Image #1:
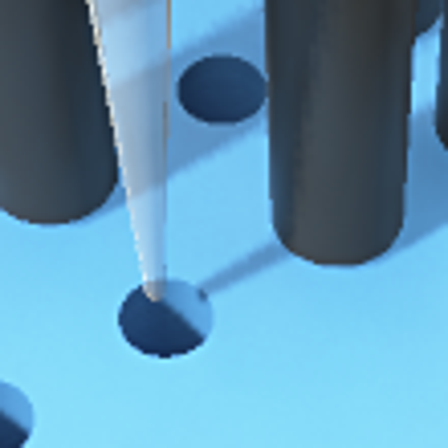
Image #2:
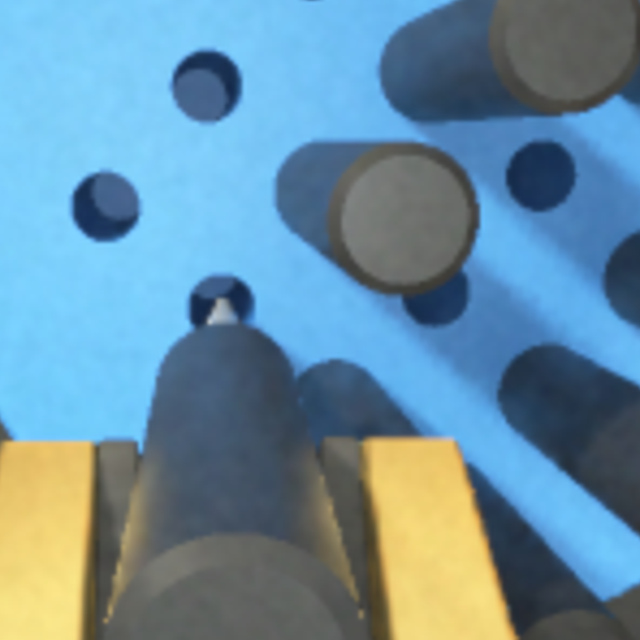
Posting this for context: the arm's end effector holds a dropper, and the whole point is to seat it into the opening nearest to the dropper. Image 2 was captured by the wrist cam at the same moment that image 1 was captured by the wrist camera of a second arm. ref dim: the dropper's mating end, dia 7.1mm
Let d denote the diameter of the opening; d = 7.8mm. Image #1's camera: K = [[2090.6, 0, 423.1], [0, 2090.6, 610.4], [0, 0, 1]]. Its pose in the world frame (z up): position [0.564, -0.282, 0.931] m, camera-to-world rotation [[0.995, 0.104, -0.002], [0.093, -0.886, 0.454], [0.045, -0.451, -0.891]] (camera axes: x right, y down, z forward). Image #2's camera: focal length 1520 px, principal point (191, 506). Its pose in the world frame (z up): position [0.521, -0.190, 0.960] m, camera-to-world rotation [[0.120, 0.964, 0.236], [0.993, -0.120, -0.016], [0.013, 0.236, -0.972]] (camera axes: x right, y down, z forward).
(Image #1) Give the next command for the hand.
Tilt the dropper's tail end 2° farther from the camera, pivoting on its tip. Move the dropper 0.7 mm right. Then push it straight in.
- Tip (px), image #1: (155, 294)
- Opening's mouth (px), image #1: (166, 317)
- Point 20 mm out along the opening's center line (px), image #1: (148, 158)
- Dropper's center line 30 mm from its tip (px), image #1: (133, 44)
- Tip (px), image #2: (222, 304)
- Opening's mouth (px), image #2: (221, 308)
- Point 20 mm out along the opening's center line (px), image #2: (228, 330)
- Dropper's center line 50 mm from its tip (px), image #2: (225, 391)
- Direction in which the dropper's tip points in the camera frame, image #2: [0.02, -0.26, 0.96]
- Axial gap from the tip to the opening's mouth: 2.9 mm
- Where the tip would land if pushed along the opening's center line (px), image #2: (221, 302)
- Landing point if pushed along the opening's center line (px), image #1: (157, 315)
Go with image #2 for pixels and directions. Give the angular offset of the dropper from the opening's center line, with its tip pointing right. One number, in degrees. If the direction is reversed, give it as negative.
2
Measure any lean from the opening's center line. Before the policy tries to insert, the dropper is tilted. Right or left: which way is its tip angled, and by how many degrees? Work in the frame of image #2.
Right, 2 degrees
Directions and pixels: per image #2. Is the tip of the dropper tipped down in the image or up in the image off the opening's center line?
Up
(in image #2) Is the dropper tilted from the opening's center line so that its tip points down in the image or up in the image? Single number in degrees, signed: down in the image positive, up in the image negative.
-2
